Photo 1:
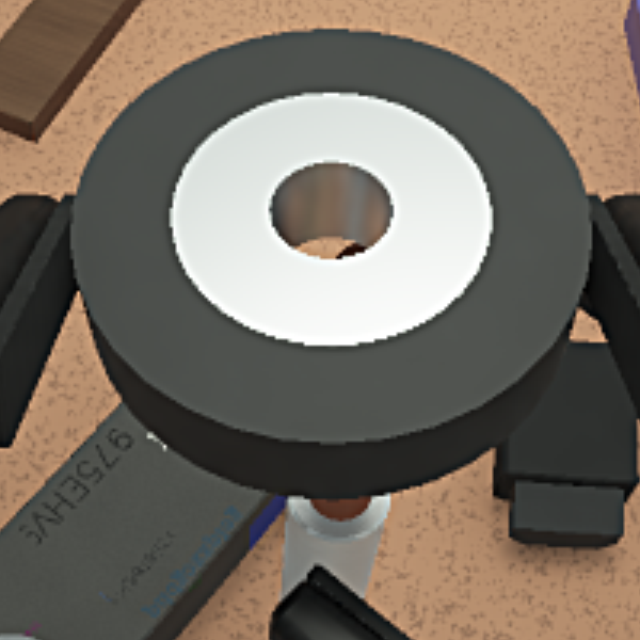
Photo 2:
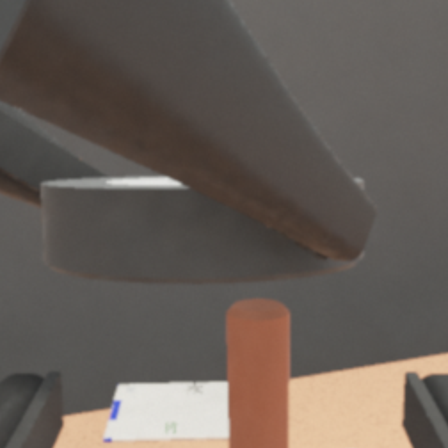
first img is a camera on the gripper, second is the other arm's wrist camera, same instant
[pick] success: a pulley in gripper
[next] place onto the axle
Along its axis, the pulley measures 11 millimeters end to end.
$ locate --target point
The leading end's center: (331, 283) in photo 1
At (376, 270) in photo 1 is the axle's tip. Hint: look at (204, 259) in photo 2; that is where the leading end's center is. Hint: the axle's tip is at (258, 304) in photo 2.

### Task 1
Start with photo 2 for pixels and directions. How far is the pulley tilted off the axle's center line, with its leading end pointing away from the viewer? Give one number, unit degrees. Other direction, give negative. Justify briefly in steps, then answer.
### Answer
If it were straight, the pulley would be seen about 78° from end-on
It's seen about 82° from end-on
Its top leans 82 - 78 = 4° away from the viewer, so its leading end points toward the viewer
So: -4
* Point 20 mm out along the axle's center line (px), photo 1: (395, 148)
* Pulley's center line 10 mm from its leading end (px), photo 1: (331, 218)
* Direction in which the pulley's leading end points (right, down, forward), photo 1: [0.00, 0.73, 0.68]
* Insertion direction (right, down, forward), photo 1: [-0.06, 0.70, 0.71]
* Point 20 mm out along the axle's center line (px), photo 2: (257, 167)
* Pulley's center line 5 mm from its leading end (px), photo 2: (203, 225)
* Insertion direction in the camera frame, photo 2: [0.01, 0.98, 0.19]
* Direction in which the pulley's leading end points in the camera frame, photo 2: [0.01, 0.99, 0.12]
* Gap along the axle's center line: 6.8 mm
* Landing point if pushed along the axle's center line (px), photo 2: (205, 305)
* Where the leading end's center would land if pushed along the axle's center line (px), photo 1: (327, 320)

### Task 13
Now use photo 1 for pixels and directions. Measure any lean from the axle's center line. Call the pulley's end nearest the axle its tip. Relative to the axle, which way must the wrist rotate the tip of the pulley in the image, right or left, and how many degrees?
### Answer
Left, 3 degrees

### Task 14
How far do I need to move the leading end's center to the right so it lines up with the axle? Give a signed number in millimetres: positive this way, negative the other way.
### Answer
+4.2

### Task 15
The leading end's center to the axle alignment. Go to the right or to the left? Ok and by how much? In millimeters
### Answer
4.2 mm right

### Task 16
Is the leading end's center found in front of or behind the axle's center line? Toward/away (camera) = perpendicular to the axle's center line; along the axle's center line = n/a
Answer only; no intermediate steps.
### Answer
In front

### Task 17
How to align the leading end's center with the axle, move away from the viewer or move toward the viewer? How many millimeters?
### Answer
6.5 mm away
